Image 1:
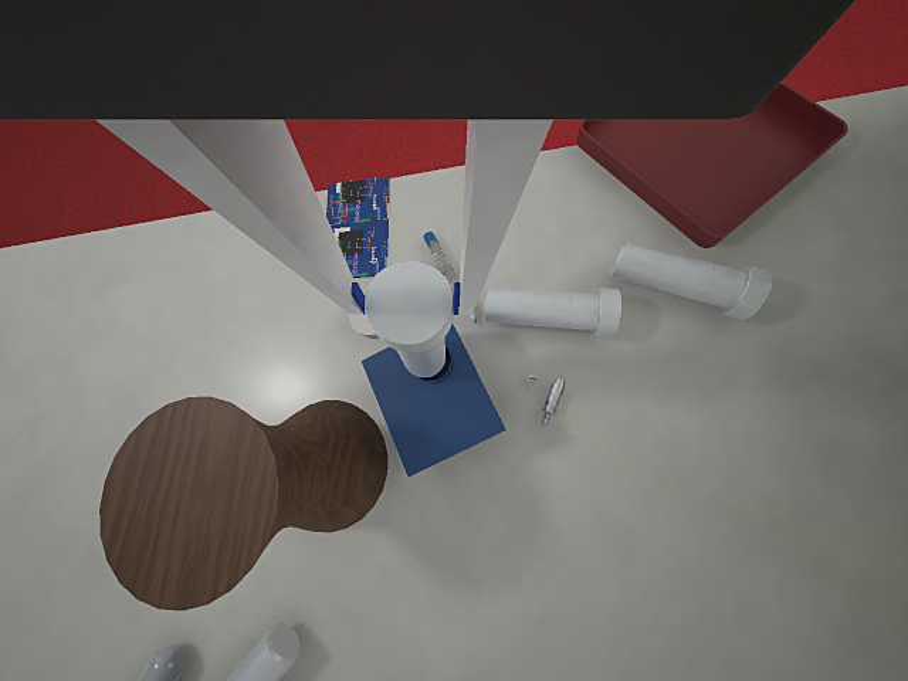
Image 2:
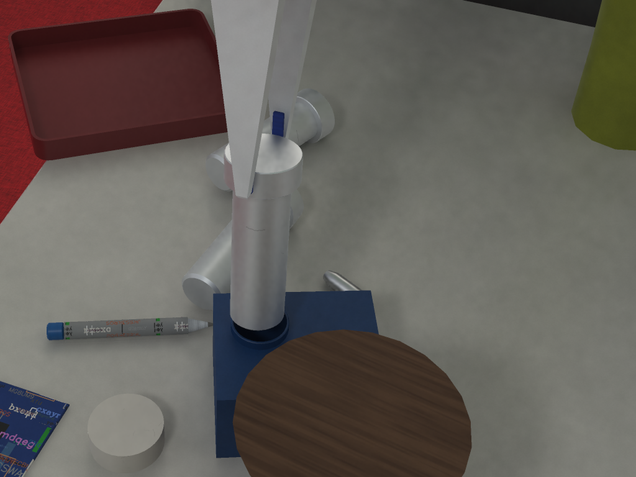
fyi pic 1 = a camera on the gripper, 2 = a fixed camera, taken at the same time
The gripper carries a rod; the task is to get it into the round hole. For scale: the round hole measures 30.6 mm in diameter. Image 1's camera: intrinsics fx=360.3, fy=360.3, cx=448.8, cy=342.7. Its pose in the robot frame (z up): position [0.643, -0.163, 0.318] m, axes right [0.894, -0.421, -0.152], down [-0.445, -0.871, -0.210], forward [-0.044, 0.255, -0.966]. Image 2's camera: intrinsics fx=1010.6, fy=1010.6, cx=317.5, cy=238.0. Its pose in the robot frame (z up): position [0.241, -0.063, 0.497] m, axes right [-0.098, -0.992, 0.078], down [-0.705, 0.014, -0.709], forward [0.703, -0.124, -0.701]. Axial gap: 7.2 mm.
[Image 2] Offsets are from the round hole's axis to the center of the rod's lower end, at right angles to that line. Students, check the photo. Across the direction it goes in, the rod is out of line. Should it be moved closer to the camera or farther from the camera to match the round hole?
Farther

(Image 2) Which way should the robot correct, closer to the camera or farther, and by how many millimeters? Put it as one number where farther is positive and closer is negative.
+2.3 mm

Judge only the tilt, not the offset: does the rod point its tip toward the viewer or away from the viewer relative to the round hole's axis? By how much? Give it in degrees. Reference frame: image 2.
9 deg toward
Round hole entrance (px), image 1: [430, 360]
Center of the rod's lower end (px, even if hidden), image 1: [424, 357]
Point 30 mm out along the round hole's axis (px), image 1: [421, 353]
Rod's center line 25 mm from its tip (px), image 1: [422, 348]
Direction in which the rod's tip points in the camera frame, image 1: [0.00, 0.27, 0.96]
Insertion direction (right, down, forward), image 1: [0.15, 0.21, 0.97]
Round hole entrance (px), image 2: [260, 320]
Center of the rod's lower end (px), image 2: [256, 315]
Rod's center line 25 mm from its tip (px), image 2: [258, 279]
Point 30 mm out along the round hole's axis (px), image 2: [262, 284]
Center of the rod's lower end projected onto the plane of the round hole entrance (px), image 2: [256, 323]
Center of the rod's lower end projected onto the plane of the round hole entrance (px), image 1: [426, 359]
